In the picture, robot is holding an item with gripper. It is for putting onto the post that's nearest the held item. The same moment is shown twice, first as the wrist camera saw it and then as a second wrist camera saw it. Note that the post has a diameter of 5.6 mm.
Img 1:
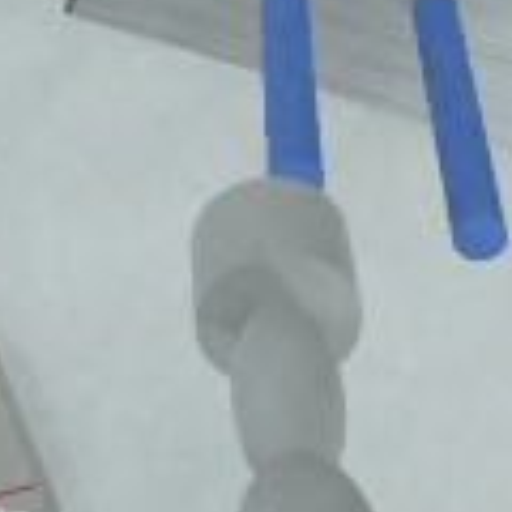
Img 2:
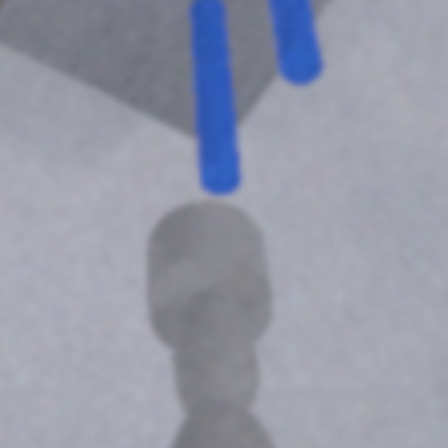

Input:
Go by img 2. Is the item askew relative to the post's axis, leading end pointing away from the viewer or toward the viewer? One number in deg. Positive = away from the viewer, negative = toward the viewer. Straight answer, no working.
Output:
+2.9
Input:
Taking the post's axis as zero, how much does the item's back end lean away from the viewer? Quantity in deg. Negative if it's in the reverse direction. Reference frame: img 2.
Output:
-2.9
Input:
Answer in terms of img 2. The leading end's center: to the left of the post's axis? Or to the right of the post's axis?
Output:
left
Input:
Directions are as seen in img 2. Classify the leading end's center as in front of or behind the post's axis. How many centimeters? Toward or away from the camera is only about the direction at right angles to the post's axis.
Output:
0.24 cm behind
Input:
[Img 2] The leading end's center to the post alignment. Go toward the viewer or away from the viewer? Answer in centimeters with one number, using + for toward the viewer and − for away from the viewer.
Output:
+0.24
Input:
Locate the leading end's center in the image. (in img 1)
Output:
[269, 241]
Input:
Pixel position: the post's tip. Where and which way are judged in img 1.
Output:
[295, 184]
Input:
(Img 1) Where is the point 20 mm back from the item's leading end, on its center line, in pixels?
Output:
[288, 396]
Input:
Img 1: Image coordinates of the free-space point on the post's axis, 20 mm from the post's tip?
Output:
[304, 323]
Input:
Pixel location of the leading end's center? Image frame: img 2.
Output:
[205, 249]
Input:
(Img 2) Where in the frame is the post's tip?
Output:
[220, 178]
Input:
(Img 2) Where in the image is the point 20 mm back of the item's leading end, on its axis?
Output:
[214, 361]
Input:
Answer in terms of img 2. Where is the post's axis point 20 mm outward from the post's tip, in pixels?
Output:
[228, 283]
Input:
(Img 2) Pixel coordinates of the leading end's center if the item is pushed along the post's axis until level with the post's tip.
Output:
[202, 194]
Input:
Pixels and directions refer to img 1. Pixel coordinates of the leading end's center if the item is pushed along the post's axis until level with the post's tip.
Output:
[266, 169]
